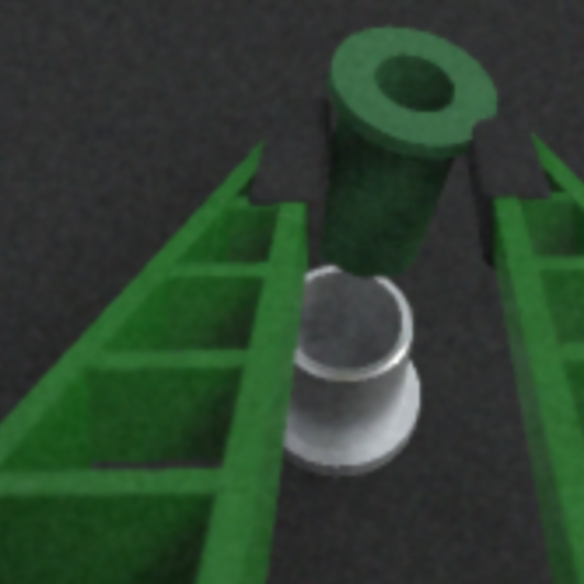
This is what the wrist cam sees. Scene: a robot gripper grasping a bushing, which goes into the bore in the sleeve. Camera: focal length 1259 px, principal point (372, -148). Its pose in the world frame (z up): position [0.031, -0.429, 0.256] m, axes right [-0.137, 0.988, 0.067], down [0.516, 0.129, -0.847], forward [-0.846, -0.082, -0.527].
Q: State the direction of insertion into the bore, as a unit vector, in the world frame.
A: [0.00, 0.00, -1.00]
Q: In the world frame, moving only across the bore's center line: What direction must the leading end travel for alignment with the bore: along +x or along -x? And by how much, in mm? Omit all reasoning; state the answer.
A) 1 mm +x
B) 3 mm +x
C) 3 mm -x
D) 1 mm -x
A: B
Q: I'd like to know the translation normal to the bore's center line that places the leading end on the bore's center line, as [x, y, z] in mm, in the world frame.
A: [3.2, -1.1, 0.0]
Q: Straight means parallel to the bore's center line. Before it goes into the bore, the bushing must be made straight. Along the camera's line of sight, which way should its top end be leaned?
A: Toward the camera
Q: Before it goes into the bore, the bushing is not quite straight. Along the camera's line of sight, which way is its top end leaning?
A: Away from the camera
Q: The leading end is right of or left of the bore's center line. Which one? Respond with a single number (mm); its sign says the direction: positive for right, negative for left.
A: 1
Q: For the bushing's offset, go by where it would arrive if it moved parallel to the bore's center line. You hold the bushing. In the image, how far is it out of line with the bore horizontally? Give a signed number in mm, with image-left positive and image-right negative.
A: -1 mm
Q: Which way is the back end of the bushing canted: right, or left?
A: It's canted right.
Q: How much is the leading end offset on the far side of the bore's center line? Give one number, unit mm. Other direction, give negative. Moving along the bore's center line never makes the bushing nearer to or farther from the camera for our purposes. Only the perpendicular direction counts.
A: 3
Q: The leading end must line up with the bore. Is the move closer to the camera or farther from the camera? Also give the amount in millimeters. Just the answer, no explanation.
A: closer, 3 mm
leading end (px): (363, 231)
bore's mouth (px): (344, 318)
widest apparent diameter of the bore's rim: 116 px
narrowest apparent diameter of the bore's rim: 97 px
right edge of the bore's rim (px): (402, 323)
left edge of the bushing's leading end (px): (307, 218)
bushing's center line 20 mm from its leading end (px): (406, 106)
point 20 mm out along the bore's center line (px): (354, 203)
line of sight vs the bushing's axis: 45 degrees
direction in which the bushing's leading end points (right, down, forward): [-0.24, 0.84, 0.49]
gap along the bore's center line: 12 mm
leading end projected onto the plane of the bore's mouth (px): (357, 298)
